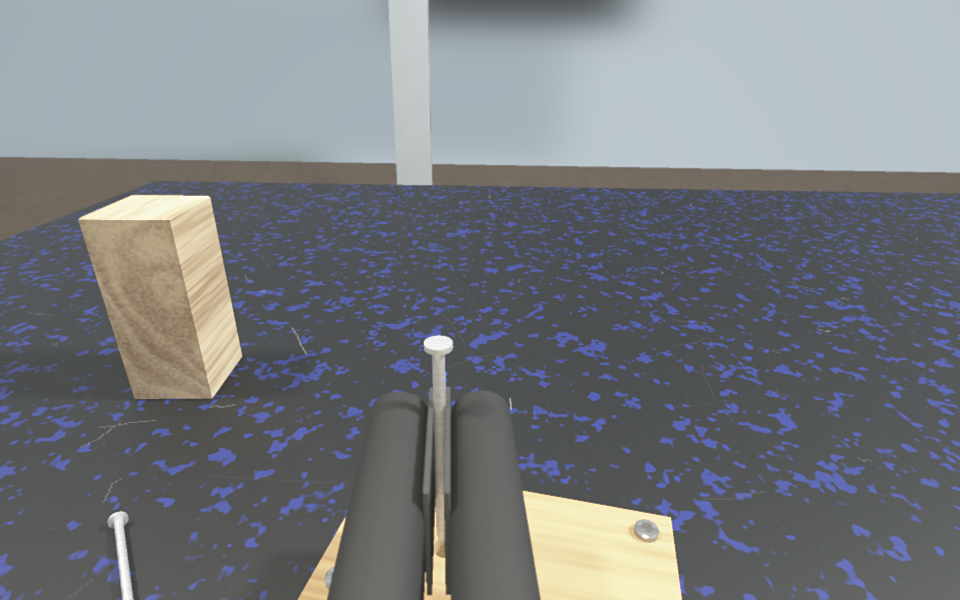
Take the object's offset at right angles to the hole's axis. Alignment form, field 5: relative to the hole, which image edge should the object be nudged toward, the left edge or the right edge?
Right edge
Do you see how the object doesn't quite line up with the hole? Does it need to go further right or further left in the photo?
It needs to go further right.
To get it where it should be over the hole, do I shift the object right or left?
right
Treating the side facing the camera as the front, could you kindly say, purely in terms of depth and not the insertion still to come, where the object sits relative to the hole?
In front of it
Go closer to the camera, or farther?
Farther.
